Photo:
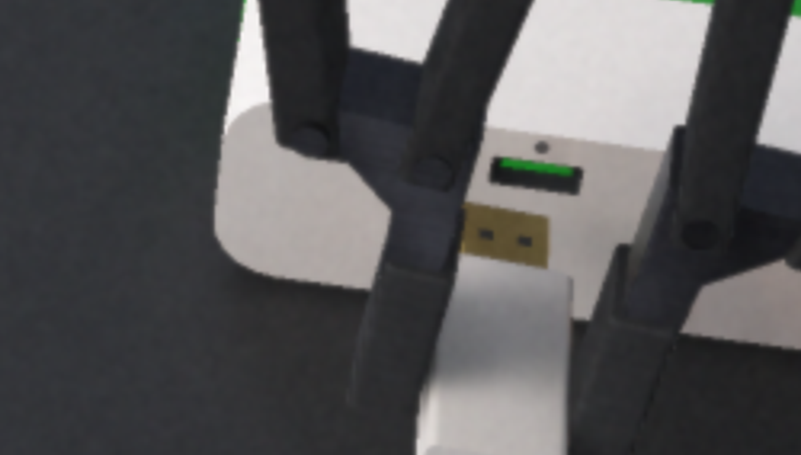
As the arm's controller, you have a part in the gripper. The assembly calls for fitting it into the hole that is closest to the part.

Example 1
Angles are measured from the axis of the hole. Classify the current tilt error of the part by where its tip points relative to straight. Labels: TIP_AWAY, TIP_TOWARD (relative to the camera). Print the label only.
TIP_TOWARD
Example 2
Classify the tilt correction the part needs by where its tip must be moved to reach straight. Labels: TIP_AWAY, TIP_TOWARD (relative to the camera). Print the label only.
TIP_AWAY
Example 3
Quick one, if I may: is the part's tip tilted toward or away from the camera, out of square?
Toward
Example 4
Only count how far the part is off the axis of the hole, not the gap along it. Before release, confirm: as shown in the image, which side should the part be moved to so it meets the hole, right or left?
Right
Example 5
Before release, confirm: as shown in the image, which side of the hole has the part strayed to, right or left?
Left
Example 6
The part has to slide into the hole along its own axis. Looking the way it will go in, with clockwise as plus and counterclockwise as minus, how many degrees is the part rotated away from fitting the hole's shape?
+5°
